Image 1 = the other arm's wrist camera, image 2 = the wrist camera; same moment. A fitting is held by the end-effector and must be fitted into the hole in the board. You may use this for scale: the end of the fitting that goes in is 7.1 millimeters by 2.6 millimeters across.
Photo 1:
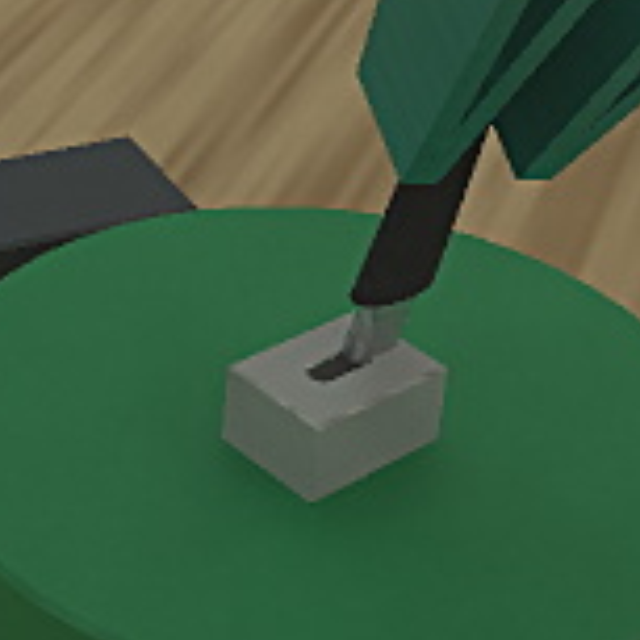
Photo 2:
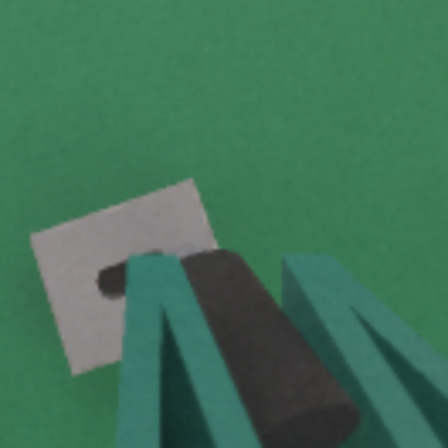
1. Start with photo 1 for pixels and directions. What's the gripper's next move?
Tilt the fitting's tail end 11 deg left and 4 deg to the far side, pivoting on its tip. Turn it 2 deg clockwise, as seen from its tail end. Shift the fitting 2.6 mm left and 2.7 mm to the near side. Then slide it straight in.

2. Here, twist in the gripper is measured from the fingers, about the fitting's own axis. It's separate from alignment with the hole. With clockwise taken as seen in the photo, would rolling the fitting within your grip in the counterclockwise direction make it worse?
Yes

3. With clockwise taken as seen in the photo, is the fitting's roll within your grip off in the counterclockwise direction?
Yes

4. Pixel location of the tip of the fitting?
(368, 347)

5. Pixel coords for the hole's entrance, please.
(338, 364)

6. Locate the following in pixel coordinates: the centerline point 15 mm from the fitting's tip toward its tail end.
(416, 225)

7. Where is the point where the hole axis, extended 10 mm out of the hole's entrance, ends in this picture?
(349, 275)

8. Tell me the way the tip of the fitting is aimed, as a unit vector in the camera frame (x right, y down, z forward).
[-0.25, 0.78, 0.57]

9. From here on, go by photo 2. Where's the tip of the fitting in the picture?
(171, 264)

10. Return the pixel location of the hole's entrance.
(134, 275)

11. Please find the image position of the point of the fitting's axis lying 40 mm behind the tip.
(271, 388)

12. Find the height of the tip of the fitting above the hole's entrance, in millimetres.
0.6 mm

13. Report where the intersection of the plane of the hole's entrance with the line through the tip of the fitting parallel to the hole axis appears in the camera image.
(171, 264)

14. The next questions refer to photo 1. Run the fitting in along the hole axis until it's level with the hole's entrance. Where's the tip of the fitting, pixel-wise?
(368, 352)
